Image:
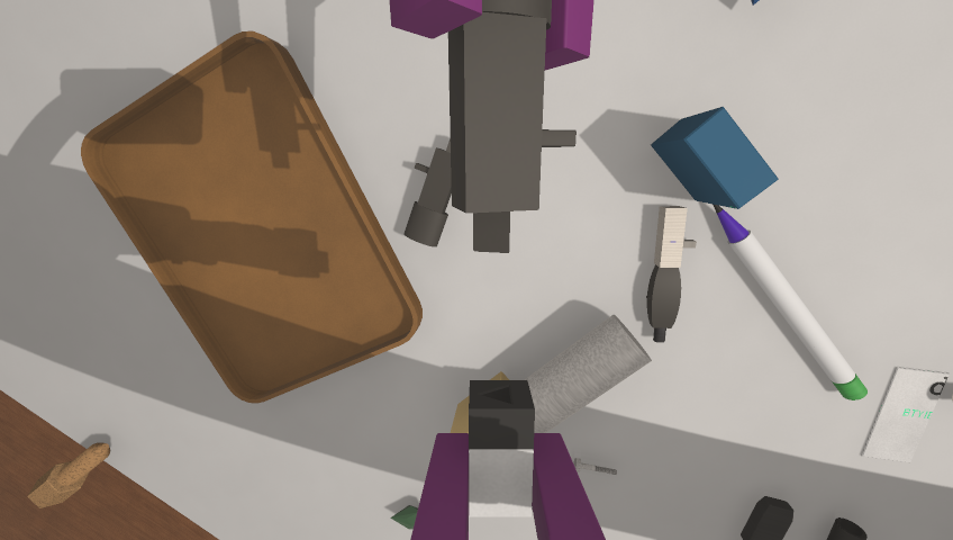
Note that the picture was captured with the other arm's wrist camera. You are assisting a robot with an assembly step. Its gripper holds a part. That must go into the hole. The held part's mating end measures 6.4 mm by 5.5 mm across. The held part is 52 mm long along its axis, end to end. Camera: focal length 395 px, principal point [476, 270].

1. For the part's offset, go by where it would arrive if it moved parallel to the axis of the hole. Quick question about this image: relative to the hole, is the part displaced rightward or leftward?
It's displaced leftward.
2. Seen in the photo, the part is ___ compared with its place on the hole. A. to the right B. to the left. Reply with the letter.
B
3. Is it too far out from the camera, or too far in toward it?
Too far in toward the camera, 2.5 mm.
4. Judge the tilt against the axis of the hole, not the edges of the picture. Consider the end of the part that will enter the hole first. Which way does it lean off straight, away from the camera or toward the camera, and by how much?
Away from the camera, 4°
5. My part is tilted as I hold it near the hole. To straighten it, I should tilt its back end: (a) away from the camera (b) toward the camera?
a
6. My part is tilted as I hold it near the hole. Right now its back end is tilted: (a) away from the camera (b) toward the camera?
b
